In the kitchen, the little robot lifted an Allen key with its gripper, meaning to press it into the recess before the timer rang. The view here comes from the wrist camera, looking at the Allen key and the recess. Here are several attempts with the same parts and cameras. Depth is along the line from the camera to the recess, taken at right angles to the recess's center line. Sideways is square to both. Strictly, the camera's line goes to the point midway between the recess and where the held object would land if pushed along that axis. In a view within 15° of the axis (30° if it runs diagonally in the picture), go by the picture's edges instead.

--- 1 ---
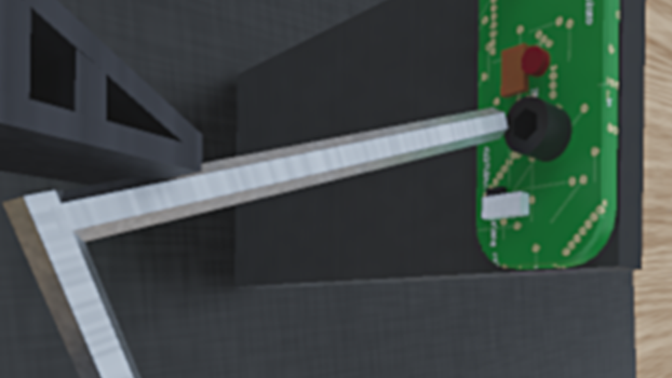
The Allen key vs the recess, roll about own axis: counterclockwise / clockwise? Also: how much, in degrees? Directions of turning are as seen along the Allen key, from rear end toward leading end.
0.0 degrees

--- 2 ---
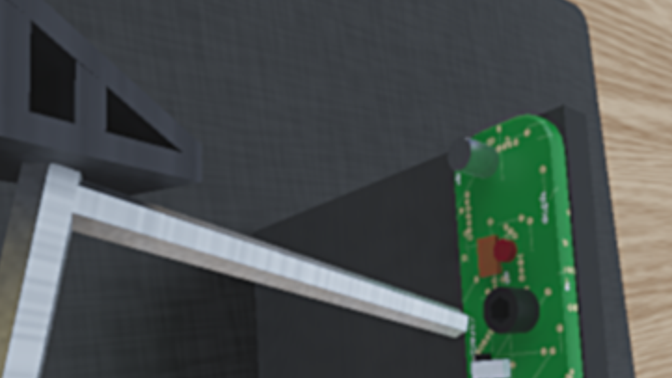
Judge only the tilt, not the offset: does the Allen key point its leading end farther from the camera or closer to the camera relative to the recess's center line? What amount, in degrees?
Farther, 10.8 degrees
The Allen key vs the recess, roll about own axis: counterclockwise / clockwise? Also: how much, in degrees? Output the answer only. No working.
Clockwise, 6.5 degrees

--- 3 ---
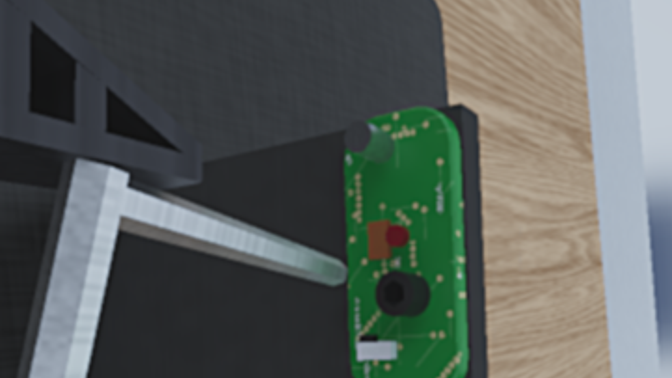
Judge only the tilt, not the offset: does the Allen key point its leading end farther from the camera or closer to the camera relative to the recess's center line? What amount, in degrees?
Farther, 20.9 degrees
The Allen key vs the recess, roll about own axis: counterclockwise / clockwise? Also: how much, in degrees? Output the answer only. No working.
Clockwise, 14.1 degrees

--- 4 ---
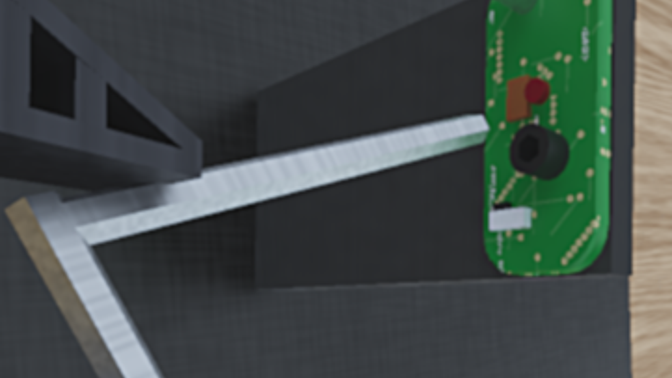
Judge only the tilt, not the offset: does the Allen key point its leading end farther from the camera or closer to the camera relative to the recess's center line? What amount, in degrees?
Farther, 11.7 degrees
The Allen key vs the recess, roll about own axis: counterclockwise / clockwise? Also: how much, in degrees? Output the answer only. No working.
Counterclockwise, 17.2 degrees

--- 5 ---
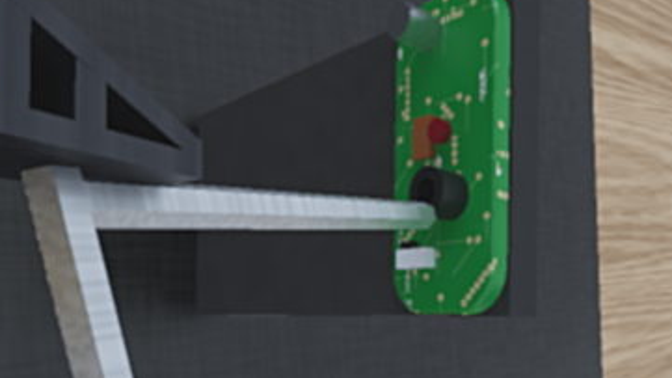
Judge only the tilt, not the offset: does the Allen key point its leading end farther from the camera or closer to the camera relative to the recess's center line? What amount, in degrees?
Farther, 18.8 degrees
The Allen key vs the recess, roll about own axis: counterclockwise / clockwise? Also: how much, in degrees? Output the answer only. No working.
Counterclockwise, 10.0 degrees

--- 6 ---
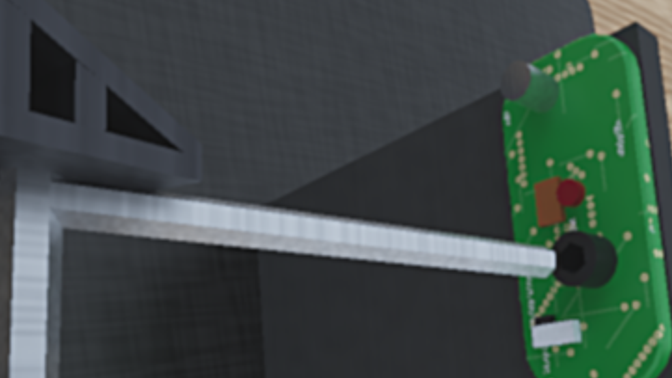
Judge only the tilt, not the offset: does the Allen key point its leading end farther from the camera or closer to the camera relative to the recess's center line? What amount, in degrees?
Closer, 10.4 degrees
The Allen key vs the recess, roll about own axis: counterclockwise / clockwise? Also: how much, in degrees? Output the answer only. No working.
Clockwise, 1.1 degrees

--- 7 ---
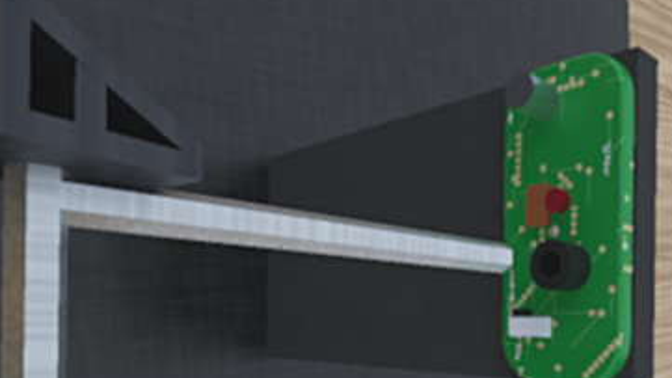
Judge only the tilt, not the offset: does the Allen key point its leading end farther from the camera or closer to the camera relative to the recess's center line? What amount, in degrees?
0.0 degrees
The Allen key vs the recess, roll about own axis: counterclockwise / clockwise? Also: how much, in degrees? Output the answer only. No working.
0.0 degrees
